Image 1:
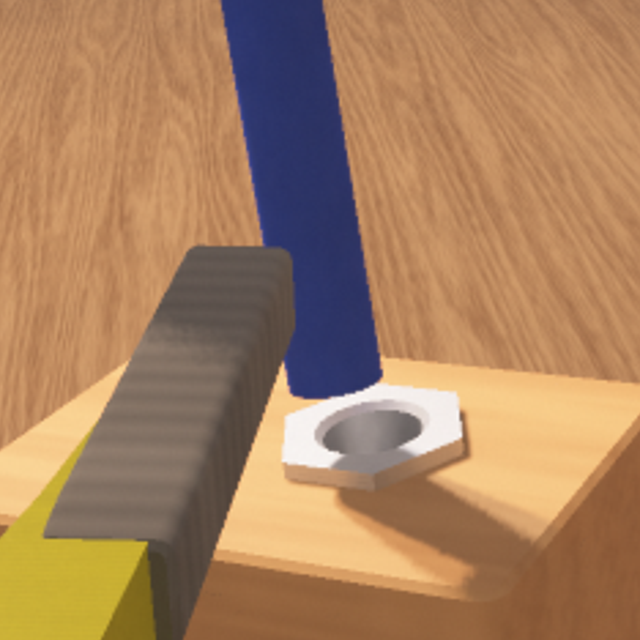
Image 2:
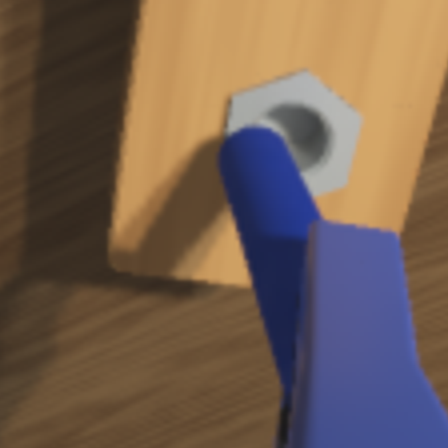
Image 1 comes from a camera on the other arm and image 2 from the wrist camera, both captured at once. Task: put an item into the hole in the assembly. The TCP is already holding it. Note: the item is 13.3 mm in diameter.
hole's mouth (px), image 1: (372, 426)
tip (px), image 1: (335, 382)
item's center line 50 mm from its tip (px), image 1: (276, 31)
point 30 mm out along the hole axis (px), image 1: (343, 236)
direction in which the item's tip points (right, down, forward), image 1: [0.12, 0.96, 0.25]
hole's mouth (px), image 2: (290, 142)
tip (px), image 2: (253, 159)
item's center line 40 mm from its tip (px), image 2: (289, 250)
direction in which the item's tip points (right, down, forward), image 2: [-0.21, -0.50, 0.84]
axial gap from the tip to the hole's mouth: 11.0 mm
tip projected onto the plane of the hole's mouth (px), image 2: (252, 137)
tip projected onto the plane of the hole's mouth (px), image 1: (346, 451)
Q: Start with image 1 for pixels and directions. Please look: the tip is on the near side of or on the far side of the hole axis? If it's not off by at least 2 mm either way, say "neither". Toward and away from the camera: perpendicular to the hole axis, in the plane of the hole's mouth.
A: near side
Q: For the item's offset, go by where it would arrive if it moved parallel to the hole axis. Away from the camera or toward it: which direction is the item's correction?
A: Away from the camera.
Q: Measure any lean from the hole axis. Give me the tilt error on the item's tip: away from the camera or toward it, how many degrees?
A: Toward the camera, 7°
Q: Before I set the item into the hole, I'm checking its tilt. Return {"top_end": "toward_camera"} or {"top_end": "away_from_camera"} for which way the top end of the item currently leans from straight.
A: {"top_end": "away_from_camera"}
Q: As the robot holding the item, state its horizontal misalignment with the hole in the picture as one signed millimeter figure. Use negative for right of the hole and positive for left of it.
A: +4.1 mm
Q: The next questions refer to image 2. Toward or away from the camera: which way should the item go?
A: Away from the camera
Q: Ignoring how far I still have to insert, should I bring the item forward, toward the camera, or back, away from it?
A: I should bring it back.
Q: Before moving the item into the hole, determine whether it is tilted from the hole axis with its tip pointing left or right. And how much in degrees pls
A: left, 6°
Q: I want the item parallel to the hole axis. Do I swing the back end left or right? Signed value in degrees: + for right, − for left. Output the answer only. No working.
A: -6
